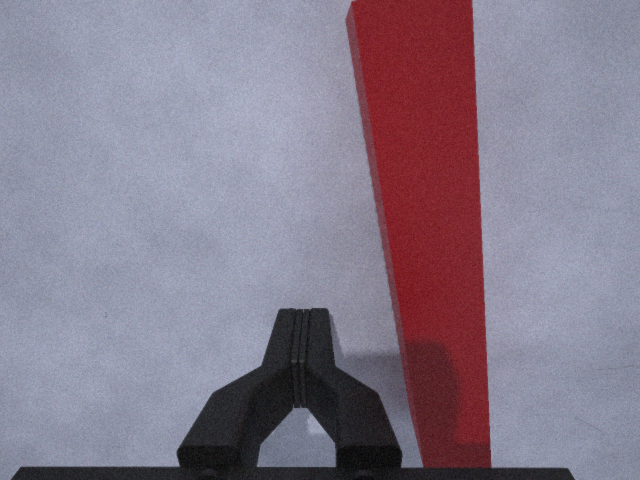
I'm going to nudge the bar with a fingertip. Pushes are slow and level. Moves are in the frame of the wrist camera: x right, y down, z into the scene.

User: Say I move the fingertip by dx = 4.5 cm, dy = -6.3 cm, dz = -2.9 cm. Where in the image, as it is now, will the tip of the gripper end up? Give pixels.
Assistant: [447, 150]

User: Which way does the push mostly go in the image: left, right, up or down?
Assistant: up

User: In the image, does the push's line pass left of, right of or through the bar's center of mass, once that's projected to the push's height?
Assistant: Left of it

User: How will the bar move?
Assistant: It slides, and turns clockwise by about 20° (seen from above).

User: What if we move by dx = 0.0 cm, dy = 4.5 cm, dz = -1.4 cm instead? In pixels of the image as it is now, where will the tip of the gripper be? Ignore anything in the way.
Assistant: [302, 469]

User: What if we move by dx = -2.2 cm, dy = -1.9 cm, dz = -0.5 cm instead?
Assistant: [244, 281]

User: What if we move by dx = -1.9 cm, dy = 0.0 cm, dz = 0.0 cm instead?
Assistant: [254, 330]

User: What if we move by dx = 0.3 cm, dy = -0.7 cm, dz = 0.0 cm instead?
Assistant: [312, 313]
